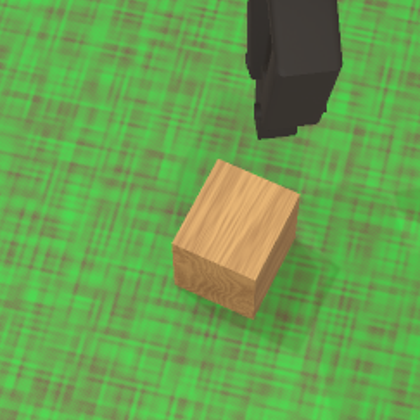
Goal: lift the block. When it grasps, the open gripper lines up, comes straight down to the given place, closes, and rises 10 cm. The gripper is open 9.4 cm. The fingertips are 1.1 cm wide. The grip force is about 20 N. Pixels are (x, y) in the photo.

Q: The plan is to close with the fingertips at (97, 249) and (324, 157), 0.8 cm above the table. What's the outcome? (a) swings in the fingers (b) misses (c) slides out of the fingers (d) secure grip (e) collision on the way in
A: c
